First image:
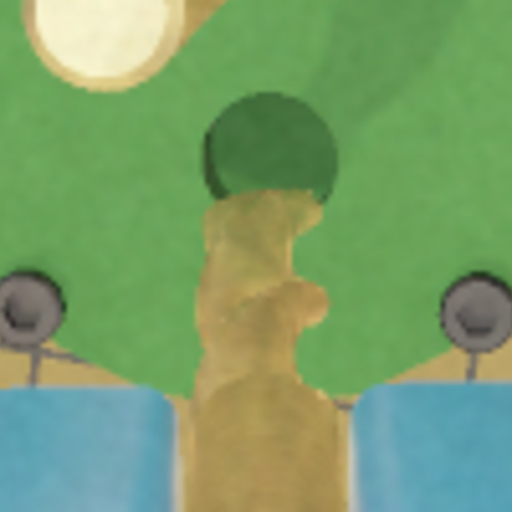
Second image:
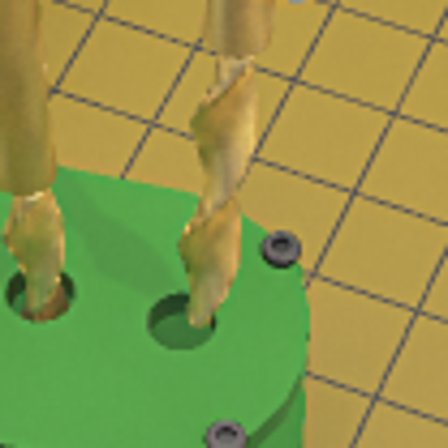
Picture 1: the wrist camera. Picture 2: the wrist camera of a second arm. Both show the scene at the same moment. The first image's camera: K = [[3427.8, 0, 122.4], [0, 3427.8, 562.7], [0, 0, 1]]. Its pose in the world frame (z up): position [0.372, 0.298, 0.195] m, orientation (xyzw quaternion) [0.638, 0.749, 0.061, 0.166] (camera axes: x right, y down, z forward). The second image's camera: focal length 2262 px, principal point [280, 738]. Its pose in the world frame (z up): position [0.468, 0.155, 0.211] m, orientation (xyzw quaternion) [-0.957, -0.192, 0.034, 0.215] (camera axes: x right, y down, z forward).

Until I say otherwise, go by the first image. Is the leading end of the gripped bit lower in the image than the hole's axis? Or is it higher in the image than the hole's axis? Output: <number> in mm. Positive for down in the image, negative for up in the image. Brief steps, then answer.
Leading end at [262, 216], hole at [269, 161]
Gap along the axis ≈ 3.4 mm
Pushed straight in, it lands at [270, 202]
Its miss has a component of 41.7 px down in the image
Scale that way ≈ 18.81 px/mm
Offset = 41.7 / 18.81 = 2.2 mm
Final answer: 2.2
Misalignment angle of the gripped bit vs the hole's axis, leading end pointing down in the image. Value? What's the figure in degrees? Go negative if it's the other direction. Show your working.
Leading end at [262, 216]
30 mm back along its center line: [264, 404]
If it were straight, that would be at [170, 360]
The difference has a component of 41.4 px down in the image
At about 22.3 px/mm, that's 41.4 / 22.3 = 1.9 mm
Its rear end leans asin(1.9 / 30) = 4° that way, so its leading end points up in the image
Final answer: -4
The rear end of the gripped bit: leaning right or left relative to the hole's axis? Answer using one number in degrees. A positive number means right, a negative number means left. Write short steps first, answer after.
Leading end at [262, 216]
30 mm back along its center line: [264, 404]
If it were straight, that would be at [170, 360]
The difference has a component of 93.2 px right
At about 22.83 px/mm, that's 93.2 / 22.83 = 4.1 mm
Its rear end leans asin(4.1 / 30) = 8° that way, so its leading end points left
Final answer: 8
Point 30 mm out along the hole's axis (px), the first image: [180, 292]
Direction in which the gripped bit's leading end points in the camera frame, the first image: [0.03, -0.37, 0.93]
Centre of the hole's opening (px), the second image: [181, 321]
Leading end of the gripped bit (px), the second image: [202, 305]
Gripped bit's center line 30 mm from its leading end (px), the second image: [230, 78]
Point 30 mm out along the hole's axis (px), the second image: [174, 127]
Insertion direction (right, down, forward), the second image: [-0.02, 0.42, 0.91]
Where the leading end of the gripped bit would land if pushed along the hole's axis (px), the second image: [202, 325]
